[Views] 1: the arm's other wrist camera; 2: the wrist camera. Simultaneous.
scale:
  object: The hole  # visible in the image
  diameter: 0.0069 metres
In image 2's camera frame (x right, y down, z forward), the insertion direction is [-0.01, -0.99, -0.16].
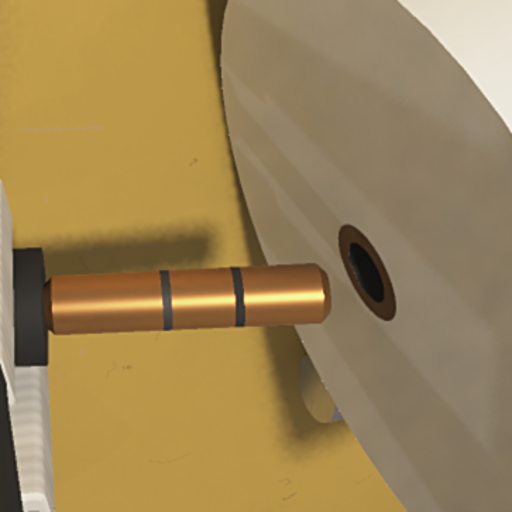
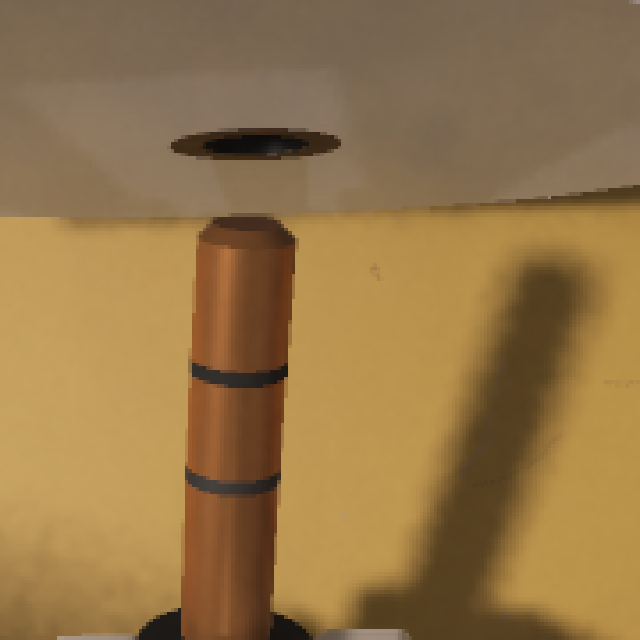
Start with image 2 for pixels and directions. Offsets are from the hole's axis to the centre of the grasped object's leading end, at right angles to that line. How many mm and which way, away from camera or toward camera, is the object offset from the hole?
0.8 mm toward the camera.
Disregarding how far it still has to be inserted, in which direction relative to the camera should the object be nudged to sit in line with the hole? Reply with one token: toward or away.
away
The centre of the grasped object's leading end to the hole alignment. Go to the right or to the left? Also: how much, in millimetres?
Right, 0.5 mm
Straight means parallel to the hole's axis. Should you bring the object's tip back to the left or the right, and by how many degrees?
The left, 4°
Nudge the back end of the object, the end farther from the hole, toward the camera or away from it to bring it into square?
Toward the camera
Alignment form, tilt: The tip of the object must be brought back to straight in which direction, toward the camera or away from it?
The tip must be brought back 21° away from the camera.
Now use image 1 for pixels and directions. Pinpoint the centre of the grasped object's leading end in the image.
(327, 292)
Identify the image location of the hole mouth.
(366, 272)
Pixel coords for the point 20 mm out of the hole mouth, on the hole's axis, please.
(198, 343)
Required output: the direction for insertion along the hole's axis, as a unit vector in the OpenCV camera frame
[0.93, -0.35, 0.14]
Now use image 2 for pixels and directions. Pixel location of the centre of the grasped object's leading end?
(248, 223)
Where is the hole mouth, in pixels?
(255, 144)
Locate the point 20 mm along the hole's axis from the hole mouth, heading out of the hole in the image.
(259, 454)
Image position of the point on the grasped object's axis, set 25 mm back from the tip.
(228, 579)
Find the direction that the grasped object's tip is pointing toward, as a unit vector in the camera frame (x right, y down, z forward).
[0.11, -0.87, -0.48]
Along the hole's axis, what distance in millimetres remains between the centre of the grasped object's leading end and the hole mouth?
5.2 mm
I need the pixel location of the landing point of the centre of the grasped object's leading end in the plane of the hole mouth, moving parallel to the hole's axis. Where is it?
(247, 142)
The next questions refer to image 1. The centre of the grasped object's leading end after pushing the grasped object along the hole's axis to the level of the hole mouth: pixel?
(370, 274)
